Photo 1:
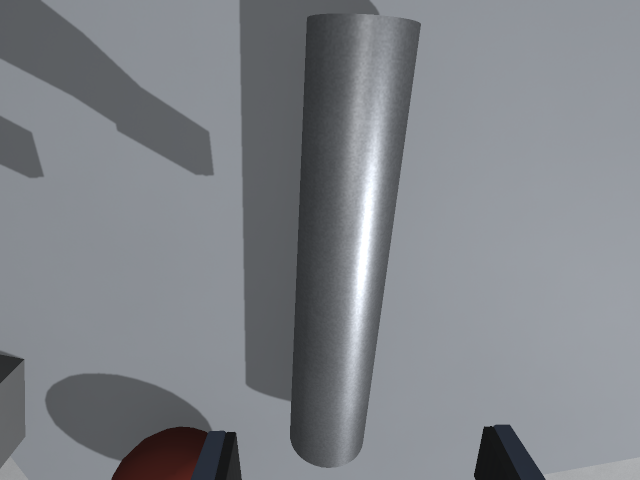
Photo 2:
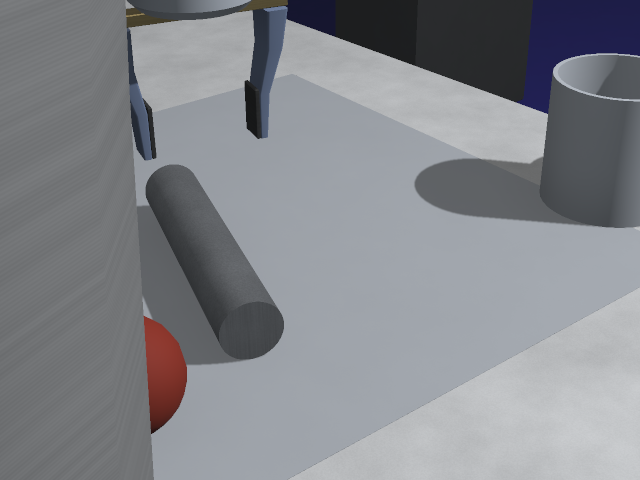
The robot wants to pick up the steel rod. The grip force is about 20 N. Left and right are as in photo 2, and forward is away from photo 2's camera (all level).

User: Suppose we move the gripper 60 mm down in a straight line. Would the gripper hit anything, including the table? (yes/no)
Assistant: no
